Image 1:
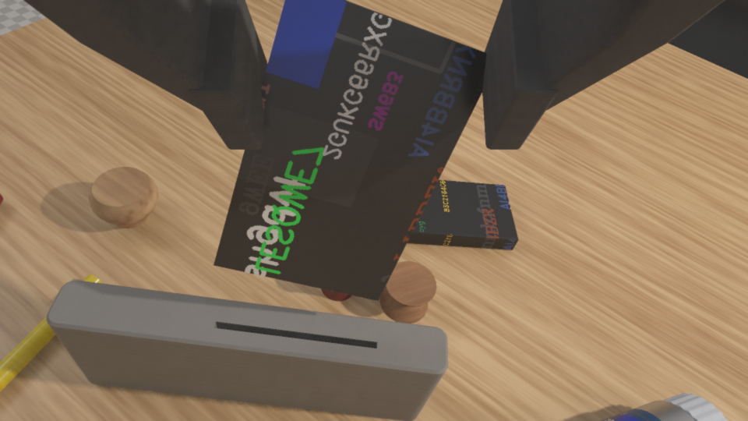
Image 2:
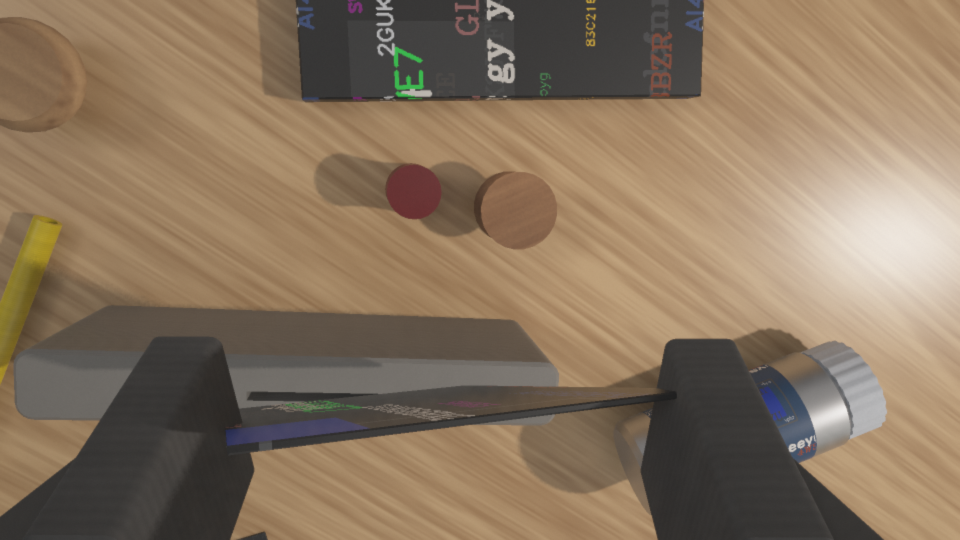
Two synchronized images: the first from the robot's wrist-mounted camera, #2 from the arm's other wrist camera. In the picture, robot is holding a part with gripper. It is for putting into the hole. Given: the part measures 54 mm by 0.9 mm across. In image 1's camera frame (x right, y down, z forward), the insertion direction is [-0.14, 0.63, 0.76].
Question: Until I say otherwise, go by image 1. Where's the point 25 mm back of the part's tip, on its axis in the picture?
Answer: x=323, y=221
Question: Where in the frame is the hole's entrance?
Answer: x=296, y=335
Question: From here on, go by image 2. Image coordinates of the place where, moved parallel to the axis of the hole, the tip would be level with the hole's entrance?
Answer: x=355, y=370
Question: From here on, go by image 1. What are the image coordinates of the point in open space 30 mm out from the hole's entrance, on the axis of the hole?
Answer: x=299, y=289
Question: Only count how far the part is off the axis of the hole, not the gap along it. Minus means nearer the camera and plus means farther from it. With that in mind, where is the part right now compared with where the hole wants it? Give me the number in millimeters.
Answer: +8 mm
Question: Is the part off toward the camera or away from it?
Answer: away
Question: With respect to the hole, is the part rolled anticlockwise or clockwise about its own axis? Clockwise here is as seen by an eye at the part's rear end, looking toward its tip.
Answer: anticlockwise
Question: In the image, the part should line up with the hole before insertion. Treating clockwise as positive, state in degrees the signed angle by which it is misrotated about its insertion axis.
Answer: -4.6°
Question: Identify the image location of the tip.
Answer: x=299, y=283
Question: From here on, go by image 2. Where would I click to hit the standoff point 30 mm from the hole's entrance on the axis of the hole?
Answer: x=354, y=446
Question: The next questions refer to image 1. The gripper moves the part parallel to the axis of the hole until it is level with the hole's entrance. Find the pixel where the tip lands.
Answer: x=297, y=315
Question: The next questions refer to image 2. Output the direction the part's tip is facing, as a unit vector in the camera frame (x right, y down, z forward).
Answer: [-0.35, 0.15, 0.92]
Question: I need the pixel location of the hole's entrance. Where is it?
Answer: x=358, y=397
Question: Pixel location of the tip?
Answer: x=352, y=398
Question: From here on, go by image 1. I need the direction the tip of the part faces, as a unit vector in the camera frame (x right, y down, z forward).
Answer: [-0.35, 0.80, 0.49]
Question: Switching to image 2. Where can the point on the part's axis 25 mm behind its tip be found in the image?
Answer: x=375, y=401
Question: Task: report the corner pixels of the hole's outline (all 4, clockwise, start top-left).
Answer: x=246, y=391, x=465, y=395, x=465, y=404, x=246, y=400
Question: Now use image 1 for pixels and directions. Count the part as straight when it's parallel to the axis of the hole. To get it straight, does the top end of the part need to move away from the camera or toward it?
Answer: Toward
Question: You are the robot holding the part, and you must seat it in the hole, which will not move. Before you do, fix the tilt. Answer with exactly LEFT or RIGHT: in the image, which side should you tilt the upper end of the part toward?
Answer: LEFT
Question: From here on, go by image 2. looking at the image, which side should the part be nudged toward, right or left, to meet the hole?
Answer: right
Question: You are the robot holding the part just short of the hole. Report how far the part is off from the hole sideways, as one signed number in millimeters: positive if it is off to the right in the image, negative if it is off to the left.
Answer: -1 mm
